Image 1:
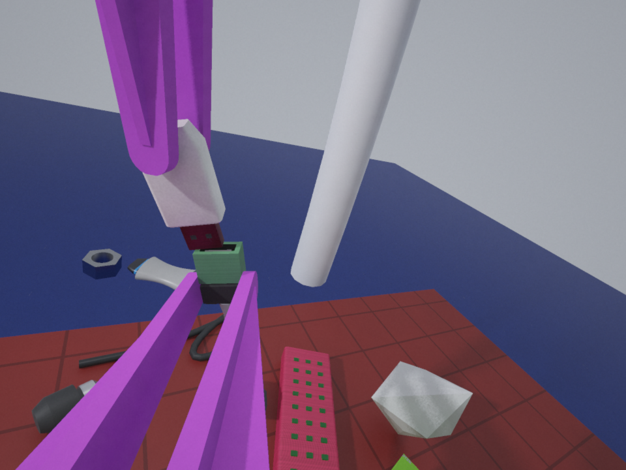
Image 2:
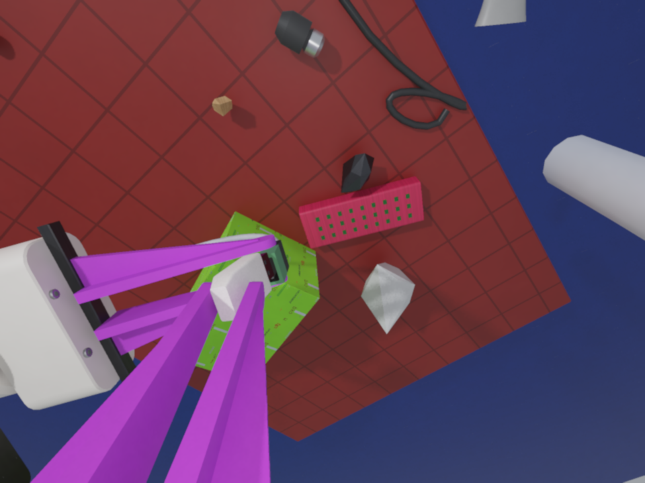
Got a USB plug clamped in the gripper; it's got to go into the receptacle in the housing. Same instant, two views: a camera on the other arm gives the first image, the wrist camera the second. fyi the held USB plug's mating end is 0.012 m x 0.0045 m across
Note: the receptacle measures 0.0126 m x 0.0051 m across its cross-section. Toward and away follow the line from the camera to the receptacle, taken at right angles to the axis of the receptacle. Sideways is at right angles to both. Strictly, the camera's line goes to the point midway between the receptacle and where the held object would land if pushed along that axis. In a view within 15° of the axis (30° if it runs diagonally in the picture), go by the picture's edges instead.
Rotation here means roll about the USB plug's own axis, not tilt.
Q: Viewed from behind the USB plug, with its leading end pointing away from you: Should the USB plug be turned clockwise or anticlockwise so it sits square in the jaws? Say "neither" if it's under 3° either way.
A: clockwise
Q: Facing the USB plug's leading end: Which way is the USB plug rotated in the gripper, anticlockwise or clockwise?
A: clockwise
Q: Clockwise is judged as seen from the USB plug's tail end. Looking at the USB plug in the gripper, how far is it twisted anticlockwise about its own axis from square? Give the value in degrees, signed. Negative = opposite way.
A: 16
